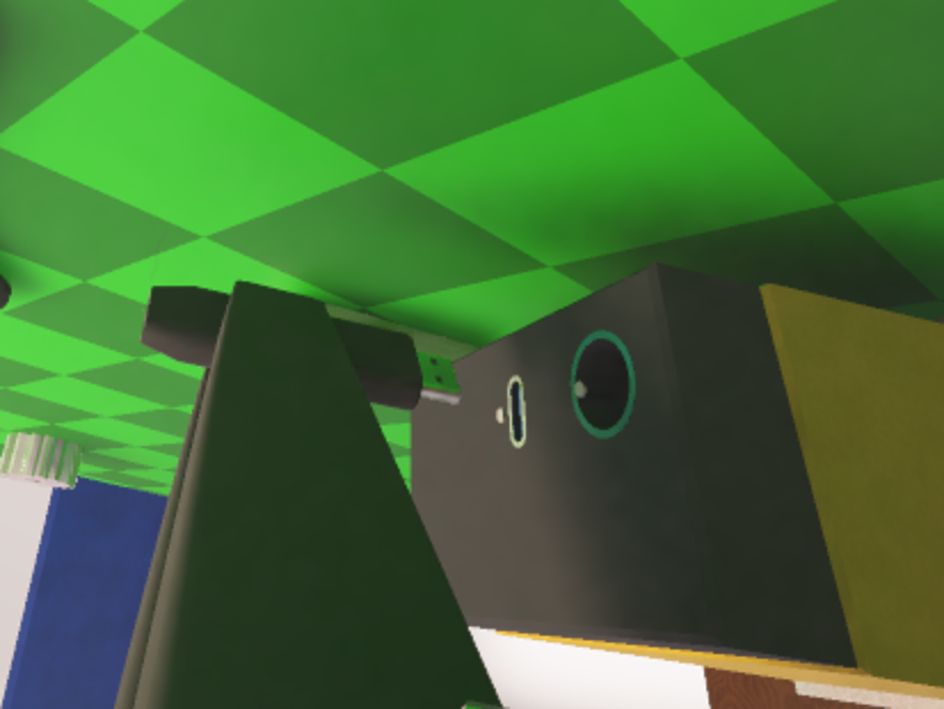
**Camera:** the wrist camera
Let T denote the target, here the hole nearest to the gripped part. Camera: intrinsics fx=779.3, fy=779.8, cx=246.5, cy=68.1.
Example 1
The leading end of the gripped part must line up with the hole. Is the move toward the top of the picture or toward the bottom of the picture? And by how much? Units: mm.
2.5 mm down
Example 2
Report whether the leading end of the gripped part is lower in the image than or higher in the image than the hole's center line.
Higher
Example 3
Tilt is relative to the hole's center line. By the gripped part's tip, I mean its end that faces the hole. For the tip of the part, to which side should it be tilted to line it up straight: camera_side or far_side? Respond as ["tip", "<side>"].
["tip", "far_side"]
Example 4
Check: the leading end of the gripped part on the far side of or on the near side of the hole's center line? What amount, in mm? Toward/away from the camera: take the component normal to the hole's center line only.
0.7 mm to the far side
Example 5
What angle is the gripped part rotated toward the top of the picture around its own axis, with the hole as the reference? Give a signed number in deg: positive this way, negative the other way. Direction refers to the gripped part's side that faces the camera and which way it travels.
+33
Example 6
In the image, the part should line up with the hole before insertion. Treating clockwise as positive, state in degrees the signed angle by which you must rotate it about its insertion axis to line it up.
+33°
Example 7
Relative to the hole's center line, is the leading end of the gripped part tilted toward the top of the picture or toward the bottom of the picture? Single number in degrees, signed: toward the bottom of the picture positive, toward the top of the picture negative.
+1
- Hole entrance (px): (516, 410)
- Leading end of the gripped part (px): (453, 381)
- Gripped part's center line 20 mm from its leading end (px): (329, 353)
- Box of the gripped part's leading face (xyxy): [446, 358, 462, 404]
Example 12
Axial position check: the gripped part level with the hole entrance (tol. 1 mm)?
No
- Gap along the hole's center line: 10.4 mm
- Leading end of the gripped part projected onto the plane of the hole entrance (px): (515, 393)
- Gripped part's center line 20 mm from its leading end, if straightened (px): (331, 356)
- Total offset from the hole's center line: 2.6 mm
